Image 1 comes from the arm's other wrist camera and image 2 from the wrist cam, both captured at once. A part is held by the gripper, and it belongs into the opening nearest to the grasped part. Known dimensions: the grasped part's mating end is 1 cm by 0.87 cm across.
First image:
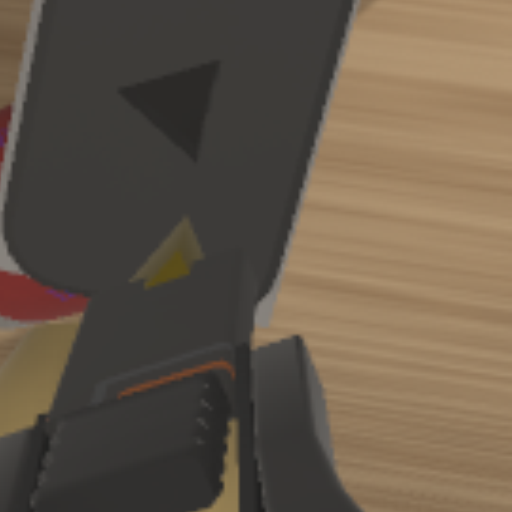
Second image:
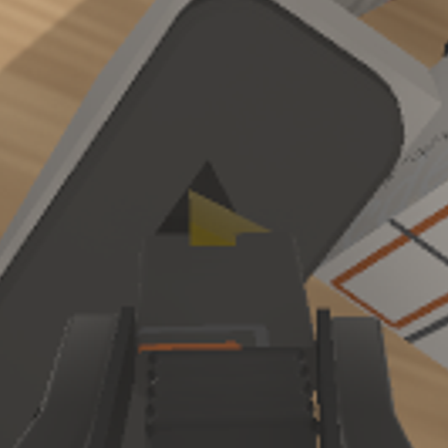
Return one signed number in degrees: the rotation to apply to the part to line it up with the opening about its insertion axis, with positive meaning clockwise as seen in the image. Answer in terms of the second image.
35

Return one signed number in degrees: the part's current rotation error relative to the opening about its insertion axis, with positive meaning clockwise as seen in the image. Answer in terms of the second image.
-35

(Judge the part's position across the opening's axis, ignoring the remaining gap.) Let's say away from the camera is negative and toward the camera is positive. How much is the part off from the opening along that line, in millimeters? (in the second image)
+8.8 mm

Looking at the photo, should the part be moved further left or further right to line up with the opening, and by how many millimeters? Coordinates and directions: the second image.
Further left, 1.7 mm

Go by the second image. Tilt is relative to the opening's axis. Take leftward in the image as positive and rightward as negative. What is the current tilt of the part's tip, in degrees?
4°

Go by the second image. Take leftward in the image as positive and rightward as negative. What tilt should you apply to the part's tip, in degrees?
-4°

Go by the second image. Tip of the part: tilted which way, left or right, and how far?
4° to the left
